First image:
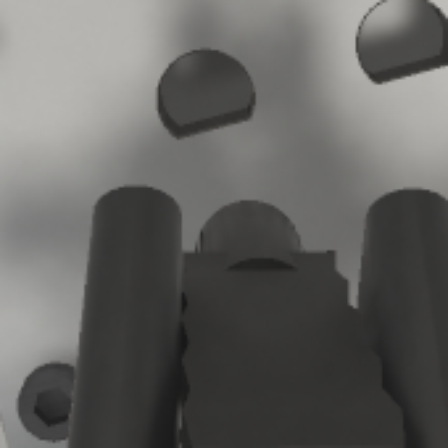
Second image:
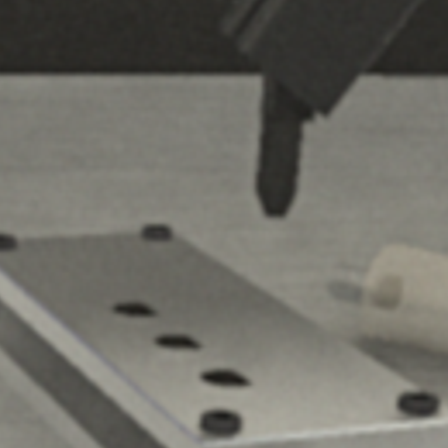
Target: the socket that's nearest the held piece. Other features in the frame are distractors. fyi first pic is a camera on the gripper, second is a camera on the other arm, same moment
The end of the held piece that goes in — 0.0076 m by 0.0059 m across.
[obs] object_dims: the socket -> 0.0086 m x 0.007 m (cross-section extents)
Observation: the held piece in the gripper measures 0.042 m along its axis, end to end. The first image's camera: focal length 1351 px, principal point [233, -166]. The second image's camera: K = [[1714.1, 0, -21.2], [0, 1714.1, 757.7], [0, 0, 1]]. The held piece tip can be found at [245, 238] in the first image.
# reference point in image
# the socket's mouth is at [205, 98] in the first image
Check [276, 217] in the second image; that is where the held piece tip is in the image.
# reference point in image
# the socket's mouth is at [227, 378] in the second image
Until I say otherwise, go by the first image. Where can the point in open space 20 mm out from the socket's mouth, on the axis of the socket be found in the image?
[202, 146]
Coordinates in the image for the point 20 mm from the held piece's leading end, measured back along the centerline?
[263, 333]
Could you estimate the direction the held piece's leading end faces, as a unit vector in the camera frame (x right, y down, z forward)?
[-0.04, 0.02, 1.00]
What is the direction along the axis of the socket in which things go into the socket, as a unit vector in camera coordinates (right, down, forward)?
[-0.01, 0.01, 1.00]
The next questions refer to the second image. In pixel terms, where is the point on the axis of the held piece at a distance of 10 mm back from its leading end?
[283, 149]
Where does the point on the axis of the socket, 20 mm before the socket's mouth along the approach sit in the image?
[240, 253]
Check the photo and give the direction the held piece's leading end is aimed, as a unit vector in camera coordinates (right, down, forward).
[-0.01, 0.87, 0.49]
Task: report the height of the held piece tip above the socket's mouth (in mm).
24.7
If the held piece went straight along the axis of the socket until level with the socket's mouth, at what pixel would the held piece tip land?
[259, 371]
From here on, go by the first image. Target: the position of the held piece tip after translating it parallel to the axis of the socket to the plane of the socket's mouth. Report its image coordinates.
[241, 161]
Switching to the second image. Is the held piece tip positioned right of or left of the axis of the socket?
right
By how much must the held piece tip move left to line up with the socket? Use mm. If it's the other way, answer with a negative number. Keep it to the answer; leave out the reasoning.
4.9
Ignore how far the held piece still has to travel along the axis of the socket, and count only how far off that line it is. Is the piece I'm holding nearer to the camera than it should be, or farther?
It's farther than it should be.
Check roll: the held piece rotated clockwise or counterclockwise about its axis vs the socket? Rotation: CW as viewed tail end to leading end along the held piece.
clockwise
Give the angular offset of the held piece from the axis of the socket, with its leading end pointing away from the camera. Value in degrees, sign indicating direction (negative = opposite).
-2
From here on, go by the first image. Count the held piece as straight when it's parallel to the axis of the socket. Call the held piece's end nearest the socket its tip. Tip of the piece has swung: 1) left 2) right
1
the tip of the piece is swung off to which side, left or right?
left
